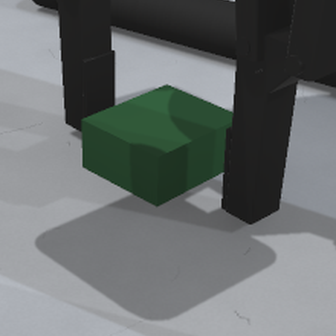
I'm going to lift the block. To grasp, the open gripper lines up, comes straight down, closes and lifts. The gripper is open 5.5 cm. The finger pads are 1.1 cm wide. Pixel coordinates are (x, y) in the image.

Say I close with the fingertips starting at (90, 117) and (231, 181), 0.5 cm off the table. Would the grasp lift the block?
Yes.
